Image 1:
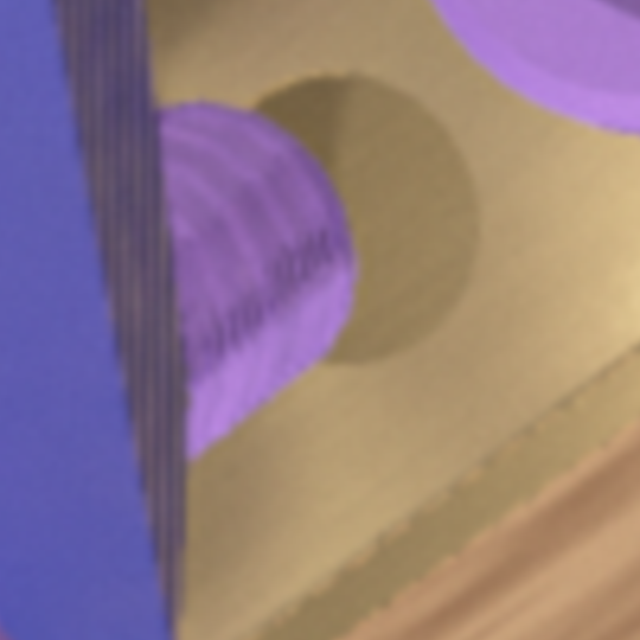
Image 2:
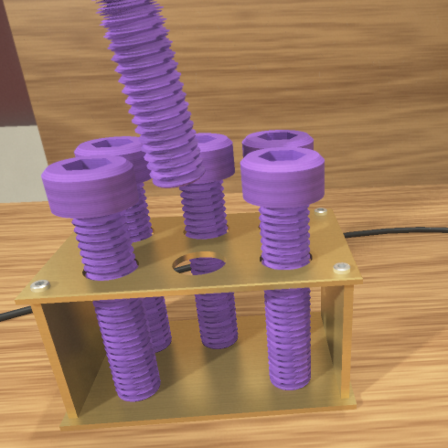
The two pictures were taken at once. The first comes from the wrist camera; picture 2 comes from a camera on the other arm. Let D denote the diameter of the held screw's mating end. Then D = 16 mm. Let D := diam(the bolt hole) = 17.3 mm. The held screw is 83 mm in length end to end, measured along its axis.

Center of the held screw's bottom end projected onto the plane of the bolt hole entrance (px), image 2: [192, 264]
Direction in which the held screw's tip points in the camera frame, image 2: [0.14, 0.80, 0.58]
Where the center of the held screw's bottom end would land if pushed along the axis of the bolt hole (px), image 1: [324, 260]
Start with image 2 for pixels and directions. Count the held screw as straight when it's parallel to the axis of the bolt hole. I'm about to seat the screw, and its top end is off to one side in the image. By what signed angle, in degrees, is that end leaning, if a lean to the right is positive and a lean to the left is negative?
-8°
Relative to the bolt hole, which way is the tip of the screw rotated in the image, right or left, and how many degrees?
Right, 8 degrees
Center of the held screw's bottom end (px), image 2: [179, 177]
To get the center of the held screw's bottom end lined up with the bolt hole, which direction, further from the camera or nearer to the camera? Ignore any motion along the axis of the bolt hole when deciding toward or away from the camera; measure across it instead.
Further
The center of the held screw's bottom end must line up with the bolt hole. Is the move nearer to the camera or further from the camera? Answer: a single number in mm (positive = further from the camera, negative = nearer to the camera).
+1.0
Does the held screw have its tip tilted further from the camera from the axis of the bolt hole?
Yes
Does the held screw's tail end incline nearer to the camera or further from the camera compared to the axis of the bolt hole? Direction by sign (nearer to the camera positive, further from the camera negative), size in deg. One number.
+6
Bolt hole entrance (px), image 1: [338, 219]
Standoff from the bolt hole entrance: 28.6 mm
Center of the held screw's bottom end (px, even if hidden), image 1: [214, 248]
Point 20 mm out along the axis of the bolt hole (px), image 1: [266, 208]
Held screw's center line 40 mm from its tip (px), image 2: [134, 23]
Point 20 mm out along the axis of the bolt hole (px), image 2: [191, 203]
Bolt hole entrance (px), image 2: [199, 262]
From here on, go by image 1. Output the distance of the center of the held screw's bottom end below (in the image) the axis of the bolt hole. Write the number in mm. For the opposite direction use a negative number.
+2.4
